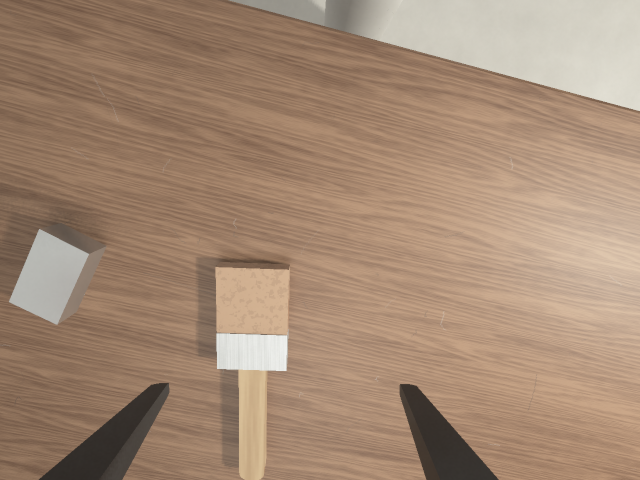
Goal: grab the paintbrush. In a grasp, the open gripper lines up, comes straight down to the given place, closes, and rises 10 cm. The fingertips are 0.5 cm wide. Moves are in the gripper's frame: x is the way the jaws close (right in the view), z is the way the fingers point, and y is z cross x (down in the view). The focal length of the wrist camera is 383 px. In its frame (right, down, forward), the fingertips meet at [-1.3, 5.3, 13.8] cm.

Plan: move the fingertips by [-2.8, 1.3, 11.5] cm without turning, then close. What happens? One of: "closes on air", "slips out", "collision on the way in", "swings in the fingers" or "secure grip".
secure grip

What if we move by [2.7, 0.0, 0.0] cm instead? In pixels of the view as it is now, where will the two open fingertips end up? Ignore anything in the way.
[245, 387] and [474, 388]

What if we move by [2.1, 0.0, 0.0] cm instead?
[228, 387] and [458, 388]
